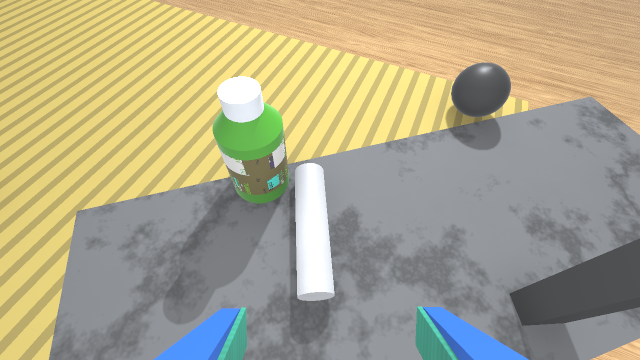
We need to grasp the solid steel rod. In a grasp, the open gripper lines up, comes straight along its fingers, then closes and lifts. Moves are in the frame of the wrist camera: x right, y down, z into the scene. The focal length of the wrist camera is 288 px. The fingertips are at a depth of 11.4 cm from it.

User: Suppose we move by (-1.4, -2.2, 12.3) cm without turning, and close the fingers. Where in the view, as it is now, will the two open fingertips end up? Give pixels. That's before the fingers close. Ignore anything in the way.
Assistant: (267, 223) and (348, 223)

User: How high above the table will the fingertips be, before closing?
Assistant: 1.2 cm

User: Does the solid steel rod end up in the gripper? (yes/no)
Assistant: yes

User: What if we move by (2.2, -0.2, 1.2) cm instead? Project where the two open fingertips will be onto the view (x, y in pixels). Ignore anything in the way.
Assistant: (304, 308) and (456, 307)

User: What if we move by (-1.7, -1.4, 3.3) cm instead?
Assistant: (231, 266) and (362, 266)

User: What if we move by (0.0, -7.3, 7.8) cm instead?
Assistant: (276, 157) and (376, 158)

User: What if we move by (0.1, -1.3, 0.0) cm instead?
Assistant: (250, 292) and (418, 291)

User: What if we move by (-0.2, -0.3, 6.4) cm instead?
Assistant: (270, 268) and (378, 267)

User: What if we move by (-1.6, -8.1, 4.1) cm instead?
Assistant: (235, 136) and (360, 137)

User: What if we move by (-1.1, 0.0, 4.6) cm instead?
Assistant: (248, 284) and (369, 283)
